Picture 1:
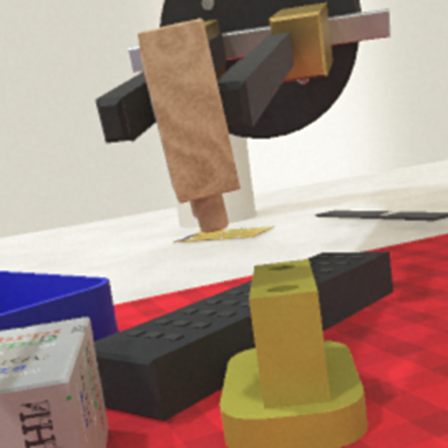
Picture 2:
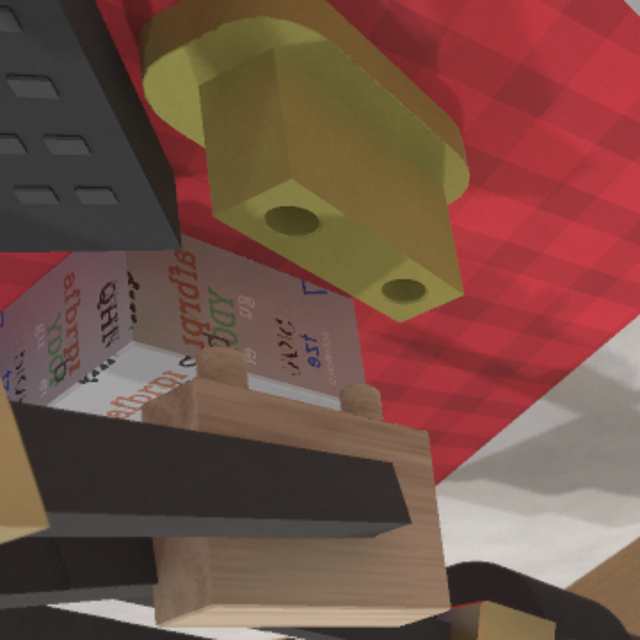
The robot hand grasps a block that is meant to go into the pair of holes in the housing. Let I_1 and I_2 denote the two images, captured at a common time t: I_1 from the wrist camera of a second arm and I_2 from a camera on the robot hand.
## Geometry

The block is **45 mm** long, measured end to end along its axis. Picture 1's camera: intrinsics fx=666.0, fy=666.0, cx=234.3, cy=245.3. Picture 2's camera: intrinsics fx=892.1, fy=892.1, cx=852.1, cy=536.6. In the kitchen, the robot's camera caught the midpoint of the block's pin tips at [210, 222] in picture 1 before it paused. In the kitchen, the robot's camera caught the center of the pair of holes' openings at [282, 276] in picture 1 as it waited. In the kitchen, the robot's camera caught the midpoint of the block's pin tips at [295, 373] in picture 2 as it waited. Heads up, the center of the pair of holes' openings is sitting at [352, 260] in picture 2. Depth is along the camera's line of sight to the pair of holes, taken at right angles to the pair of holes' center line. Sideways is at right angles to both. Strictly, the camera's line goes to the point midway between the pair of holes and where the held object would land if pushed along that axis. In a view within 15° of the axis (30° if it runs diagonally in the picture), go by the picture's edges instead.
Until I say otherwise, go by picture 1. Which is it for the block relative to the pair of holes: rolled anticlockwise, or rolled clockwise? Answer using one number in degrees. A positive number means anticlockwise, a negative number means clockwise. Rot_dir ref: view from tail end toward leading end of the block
10
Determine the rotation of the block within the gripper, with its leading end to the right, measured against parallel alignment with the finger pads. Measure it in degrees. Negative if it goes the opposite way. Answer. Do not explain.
6
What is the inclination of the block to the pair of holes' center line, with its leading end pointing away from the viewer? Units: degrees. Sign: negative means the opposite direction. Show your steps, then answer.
If it were straight, the block would be seen about 84° from end-on
It's seen about 81° from end-on
Its tail end leans 84 - 81 = 3° toward the viewer, so its leading end points away from the viewer
Final answer: 3
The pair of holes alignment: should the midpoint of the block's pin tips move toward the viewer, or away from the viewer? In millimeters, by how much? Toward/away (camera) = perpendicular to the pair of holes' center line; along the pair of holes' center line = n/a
0.0 mm
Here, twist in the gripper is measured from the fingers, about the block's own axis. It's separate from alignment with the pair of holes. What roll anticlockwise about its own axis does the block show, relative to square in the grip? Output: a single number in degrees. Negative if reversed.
21
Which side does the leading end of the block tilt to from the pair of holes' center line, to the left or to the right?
Right
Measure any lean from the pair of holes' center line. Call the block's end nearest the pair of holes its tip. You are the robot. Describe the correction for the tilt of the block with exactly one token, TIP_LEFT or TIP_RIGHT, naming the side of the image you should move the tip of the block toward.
TIP_LEFT
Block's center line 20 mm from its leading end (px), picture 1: [191, 143]
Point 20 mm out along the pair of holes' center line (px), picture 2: [367, 357]
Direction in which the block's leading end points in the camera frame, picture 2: [-0.21, -0.96, 0.18]
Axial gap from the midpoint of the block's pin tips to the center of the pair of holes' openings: 16.2 mm
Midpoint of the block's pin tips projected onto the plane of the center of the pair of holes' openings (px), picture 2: [284, 295]
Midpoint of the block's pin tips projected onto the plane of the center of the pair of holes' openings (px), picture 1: [219, 285]
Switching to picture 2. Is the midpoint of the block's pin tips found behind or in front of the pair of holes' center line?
Behind
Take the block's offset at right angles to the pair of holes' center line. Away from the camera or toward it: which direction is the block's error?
Away from the camera.
